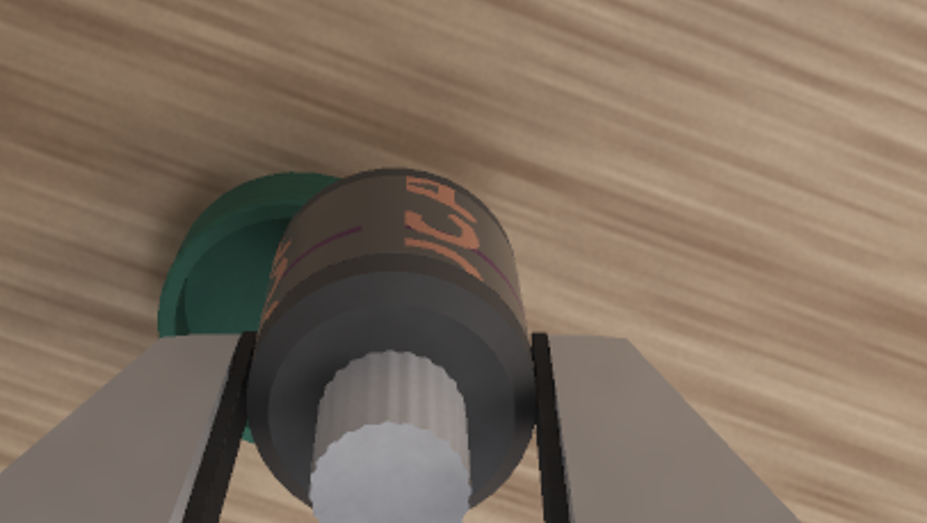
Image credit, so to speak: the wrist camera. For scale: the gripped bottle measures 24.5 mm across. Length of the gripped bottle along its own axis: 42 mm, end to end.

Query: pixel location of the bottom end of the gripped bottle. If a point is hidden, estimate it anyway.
(395, 275)
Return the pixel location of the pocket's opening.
(294, 331)
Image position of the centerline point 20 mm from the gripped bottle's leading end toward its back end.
(393, 364)
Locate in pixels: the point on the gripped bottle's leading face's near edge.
(410, 181)
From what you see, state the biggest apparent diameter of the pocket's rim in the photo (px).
240
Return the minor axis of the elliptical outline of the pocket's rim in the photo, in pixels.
217
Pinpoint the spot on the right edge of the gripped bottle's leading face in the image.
(494, 289)
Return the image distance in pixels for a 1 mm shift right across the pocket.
9.4
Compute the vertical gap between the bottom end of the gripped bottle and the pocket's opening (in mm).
5.8
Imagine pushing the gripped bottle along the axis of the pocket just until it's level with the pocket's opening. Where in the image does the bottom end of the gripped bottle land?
(396, 255)
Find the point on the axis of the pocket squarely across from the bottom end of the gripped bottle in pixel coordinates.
(289, 353)
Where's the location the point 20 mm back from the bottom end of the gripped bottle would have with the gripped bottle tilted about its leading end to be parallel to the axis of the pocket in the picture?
(389, 358)
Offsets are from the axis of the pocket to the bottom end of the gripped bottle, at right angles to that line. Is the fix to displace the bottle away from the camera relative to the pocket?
Yes
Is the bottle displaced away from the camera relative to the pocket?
No
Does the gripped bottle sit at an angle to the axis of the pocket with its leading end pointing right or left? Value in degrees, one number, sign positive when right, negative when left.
-1.2
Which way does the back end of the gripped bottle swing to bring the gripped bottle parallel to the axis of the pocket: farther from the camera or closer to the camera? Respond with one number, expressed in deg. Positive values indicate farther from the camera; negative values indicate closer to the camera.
-1.5
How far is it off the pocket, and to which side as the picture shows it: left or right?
9.5 mm to the right
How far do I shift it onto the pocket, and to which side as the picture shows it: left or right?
9.5 mm to the left
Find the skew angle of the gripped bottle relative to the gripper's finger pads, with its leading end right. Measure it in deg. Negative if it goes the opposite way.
-1.9
